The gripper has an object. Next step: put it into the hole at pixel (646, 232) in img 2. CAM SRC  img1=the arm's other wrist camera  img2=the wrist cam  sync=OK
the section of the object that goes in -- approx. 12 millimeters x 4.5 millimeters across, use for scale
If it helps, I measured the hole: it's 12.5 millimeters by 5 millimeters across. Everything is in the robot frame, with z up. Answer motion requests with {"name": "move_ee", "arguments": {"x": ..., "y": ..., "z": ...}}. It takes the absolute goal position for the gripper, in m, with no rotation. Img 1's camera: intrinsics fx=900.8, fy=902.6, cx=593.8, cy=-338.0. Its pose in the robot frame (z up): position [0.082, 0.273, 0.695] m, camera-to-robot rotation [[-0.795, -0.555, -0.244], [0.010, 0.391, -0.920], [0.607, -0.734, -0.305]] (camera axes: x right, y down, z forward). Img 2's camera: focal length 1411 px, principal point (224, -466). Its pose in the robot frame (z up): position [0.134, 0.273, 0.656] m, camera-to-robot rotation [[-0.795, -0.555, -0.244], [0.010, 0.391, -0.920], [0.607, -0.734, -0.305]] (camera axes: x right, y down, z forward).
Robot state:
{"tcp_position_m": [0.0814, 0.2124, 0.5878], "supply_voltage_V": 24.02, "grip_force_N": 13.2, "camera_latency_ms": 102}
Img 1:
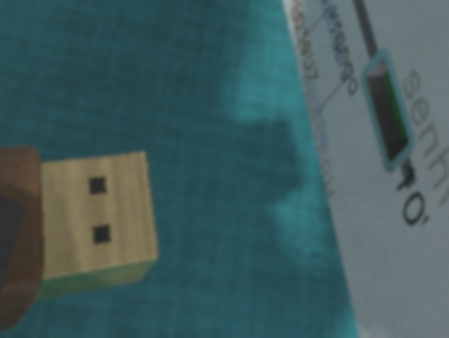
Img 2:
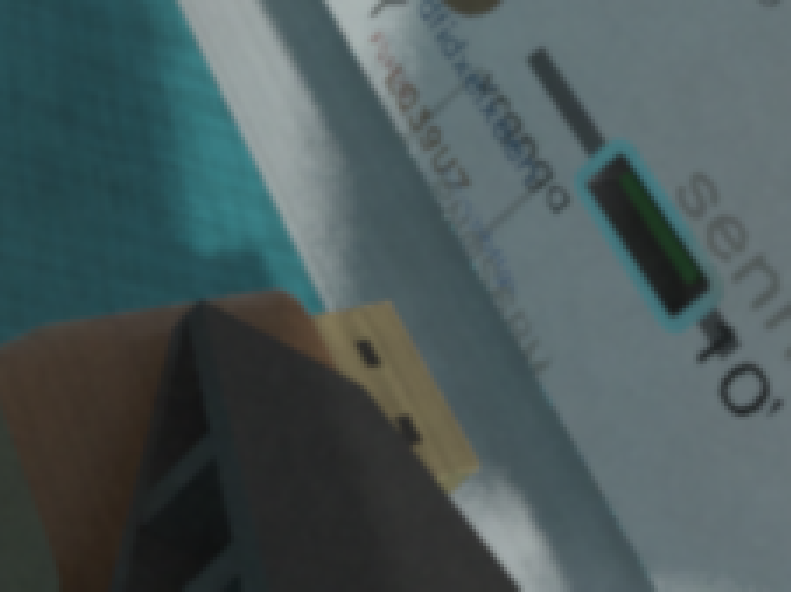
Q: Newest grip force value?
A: 13.2 N
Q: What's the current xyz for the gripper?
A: [0.0814, 0.2124, 0.5878]
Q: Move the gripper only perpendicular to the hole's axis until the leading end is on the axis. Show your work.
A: Now at [0.0814, 0.2124, 0.5878]
Move by [0.0025, -0.0041, 0.0089]
x: 0.0814 + 0.0025 = 0.0839
y: 0.2124 - 0.0041 = 0.2083
z: 0.5878 + 0.0089 = 0.5967
Answer: {"name": "move_ee", "arguments": {"x": 0.0839, "y": 0.2083, "z": 0.5967}}
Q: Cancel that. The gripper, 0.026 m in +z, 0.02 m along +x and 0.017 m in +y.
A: {"name": "move_ee", "arguments": {"x": 0.1014, "y": 0.2294, "z": 0.6138}}
